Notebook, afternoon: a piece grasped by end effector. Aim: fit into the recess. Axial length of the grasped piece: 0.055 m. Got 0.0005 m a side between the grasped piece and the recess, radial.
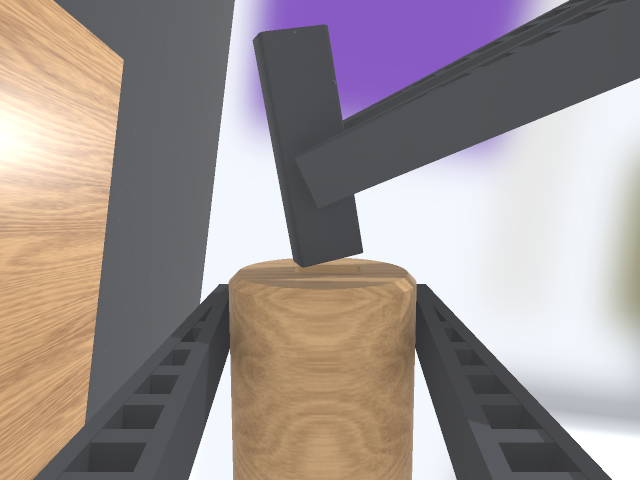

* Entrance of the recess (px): [327, 268]
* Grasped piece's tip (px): [328, 256]
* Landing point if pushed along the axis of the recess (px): [328, 272]
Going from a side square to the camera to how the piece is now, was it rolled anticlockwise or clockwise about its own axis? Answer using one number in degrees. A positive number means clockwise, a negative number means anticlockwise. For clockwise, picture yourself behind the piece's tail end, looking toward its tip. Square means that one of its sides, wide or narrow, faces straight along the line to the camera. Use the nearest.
-17
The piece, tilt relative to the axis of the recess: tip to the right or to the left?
Right
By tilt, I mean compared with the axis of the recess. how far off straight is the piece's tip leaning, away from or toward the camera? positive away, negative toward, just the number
+5°
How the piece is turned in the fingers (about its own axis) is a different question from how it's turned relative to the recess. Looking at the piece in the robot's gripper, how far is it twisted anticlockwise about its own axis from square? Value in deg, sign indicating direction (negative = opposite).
13
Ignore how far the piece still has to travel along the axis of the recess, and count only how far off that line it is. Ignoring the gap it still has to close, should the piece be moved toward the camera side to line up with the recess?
No
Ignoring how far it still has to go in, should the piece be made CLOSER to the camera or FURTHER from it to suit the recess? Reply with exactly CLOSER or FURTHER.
FURTHER
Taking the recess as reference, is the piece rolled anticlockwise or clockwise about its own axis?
Anticlockwise
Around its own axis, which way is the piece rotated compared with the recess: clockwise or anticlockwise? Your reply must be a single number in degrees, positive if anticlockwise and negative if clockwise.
18
